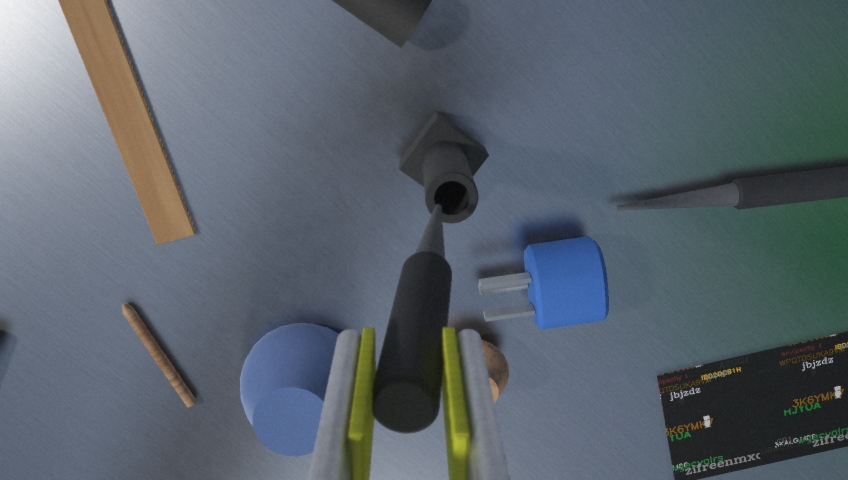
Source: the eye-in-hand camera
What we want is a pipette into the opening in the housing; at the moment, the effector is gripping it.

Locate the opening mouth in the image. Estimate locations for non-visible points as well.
(451, 198)
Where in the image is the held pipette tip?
(438, 207)
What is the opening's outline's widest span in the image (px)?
36
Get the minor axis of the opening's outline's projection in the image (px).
34
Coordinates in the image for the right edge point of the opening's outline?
(469, 195)
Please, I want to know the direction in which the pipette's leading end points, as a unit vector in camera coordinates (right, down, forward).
[0.08, -0.38, 0.92]
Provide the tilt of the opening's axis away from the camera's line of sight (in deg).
16
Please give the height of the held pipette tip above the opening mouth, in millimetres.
6.0
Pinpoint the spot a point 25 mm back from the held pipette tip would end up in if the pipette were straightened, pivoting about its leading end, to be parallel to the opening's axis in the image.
(442, 235)
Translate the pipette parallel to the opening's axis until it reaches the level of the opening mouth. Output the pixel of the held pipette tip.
(437, 201)
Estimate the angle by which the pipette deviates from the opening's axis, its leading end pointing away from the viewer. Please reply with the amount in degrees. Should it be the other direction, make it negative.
-3
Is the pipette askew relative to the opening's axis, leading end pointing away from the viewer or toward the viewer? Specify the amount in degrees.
3° toward
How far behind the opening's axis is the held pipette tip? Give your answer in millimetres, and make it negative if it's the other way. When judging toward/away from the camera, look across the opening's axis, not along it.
0.2
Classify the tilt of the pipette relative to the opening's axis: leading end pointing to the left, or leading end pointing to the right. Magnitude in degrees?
6° right
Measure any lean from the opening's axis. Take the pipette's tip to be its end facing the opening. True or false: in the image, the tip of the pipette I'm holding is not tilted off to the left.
True
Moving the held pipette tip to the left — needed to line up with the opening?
no
